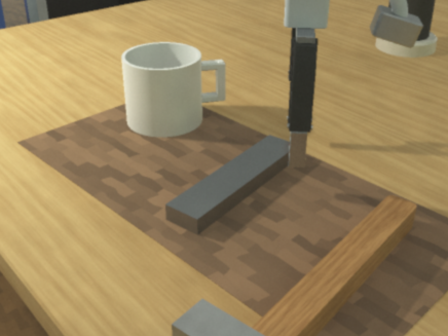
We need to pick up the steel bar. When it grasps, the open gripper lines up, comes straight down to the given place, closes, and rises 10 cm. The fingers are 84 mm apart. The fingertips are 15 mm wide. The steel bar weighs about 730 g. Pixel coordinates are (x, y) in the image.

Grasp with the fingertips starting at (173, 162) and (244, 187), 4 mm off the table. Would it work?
No
